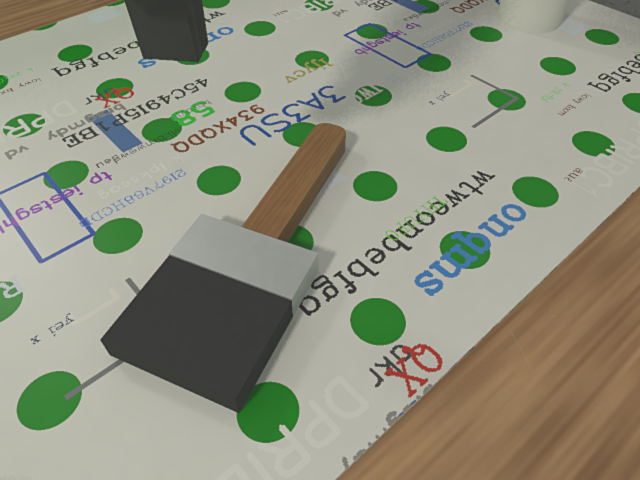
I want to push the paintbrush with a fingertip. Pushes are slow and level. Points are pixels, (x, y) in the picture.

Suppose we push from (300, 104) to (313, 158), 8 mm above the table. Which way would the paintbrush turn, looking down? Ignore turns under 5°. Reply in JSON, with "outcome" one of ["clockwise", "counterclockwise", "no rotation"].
{"outcome": "clockwise"}
